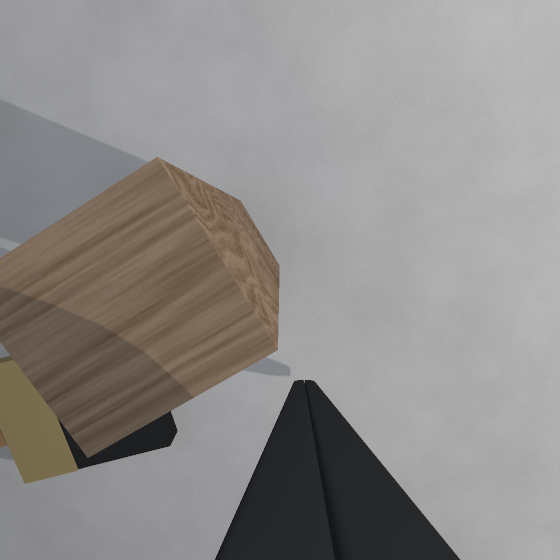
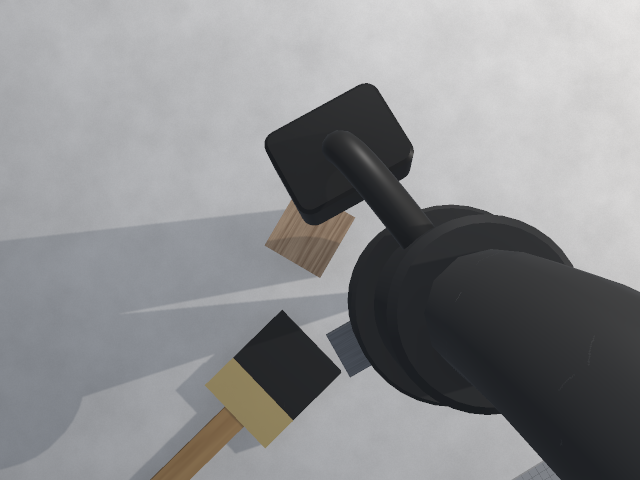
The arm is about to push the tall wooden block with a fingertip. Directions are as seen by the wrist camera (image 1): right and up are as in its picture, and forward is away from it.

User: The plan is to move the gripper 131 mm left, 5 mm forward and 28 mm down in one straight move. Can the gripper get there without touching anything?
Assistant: No

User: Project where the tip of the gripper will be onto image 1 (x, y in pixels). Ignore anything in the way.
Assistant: (28, 439)
